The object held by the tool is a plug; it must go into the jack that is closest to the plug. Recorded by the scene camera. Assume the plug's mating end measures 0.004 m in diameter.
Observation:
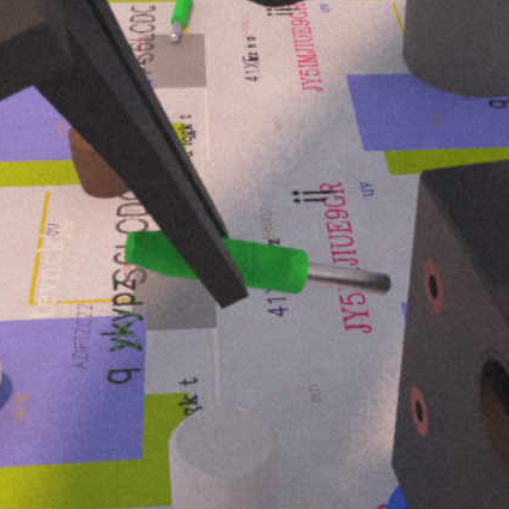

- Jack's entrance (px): (433, 286)
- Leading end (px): (387, 284)
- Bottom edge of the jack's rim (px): (435, 298)
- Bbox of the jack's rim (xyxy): [429, 274, 437, 298]
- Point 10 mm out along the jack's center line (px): (382, 294)
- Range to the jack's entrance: 21.6 cm
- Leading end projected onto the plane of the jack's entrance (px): (434, 277)
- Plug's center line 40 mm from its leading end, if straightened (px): (169, 318)
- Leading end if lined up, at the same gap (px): (386, 293)

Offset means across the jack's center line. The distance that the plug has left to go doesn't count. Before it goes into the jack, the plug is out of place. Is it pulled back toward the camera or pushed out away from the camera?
Pulled back

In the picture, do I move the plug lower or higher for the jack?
Move it lower in the picture.

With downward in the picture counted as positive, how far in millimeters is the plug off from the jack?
-1.6 mm

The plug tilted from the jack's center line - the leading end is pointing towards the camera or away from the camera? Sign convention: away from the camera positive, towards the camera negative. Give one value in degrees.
14

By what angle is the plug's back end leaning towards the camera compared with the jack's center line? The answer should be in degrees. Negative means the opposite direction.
14

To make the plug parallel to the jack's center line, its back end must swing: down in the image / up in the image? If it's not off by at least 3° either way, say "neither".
Down
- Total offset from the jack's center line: 2.1 mm
